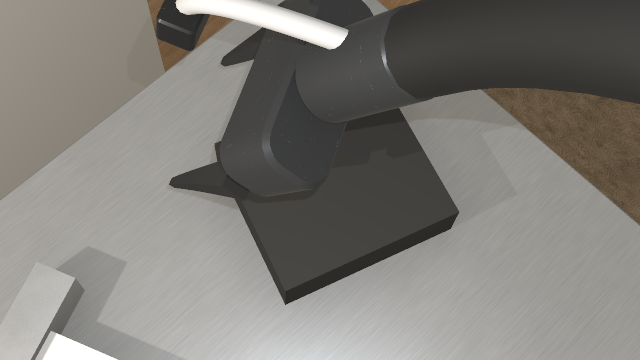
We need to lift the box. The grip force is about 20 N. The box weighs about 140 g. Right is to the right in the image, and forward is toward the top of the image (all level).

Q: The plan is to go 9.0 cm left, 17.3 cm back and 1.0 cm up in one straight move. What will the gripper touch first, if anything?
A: Nothing
